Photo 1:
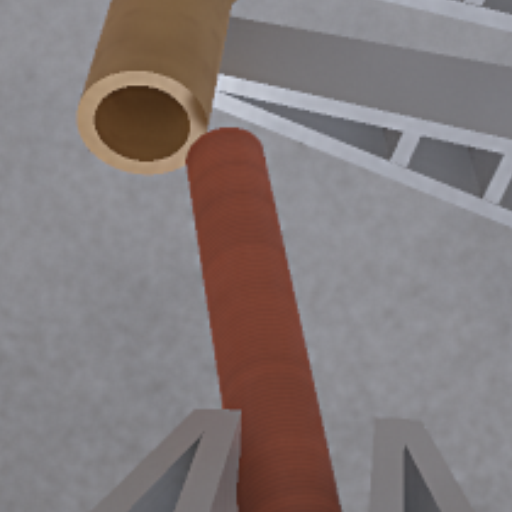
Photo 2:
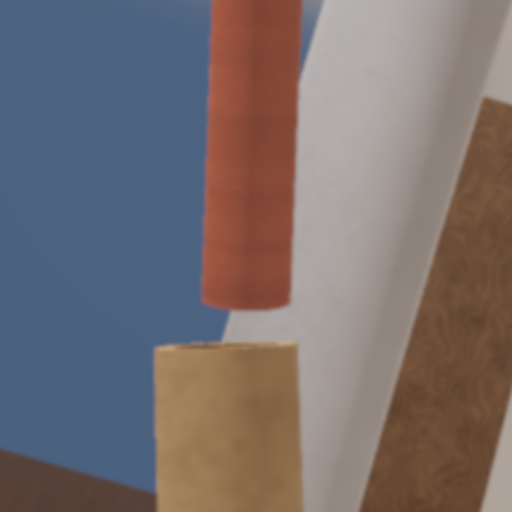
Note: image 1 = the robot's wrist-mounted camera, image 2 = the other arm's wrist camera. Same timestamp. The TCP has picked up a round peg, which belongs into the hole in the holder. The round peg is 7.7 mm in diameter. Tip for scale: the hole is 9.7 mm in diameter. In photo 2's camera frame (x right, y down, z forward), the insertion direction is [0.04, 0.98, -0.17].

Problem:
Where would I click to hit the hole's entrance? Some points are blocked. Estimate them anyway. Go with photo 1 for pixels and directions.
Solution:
(142, 123)
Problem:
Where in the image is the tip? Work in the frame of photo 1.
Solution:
(225, 158)
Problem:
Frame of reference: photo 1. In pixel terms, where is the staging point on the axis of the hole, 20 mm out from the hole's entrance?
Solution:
(106, 267)
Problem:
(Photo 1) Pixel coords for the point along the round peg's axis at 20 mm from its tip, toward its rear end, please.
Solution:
(252, 306)
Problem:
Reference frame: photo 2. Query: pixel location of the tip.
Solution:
(246, 300)
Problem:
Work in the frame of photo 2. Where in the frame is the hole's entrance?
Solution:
(226, 345)
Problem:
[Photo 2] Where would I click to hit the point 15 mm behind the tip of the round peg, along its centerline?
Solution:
(252, 127)
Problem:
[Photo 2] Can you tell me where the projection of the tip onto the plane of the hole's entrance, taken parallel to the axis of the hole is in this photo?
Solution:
(248, 349)
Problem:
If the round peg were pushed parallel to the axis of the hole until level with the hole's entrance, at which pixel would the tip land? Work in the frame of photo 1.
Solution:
(229, 130)
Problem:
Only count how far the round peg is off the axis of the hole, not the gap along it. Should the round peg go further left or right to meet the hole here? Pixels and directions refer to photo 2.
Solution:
left
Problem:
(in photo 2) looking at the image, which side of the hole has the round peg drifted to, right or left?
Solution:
right
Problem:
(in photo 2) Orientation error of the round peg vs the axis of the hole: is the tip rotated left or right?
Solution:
left
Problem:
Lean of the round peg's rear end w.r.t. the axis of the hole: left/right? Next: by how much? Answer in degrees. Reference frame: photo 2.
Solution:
3.7° right
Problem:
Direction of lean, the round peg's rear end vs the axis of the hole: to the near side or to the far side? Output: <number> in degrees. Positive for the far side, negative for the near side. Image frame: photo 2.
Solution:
-12.8
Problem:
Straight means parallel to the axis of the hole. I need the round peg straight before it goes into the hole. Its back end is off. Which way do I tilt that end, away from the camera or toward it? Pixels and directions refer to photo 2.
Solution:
Away from the camera.
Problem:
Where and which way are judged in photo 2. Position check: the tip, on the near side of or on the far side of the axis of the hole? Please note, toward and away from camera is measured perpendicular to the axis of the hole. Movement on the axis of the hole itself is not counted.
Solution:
near side
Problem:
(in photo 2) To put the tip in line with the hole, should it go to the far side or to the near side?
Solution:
far side
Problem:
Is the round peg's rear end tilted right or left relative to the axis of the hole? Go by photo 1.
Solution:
right
